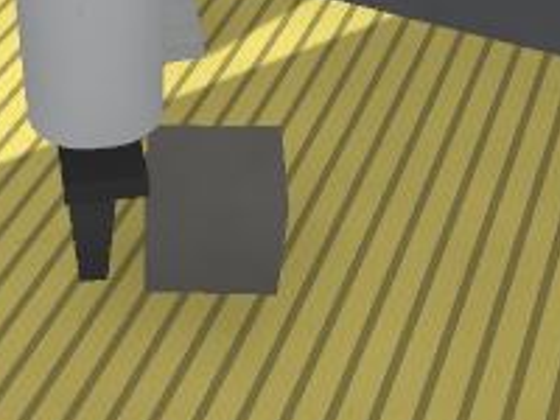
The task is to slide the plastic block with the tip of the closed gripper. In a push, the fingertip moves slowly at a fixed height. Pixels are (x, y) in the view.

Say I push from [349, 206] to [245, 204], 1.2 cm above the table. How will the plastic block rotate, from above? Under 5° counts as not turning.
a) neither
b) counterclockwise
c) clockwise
b
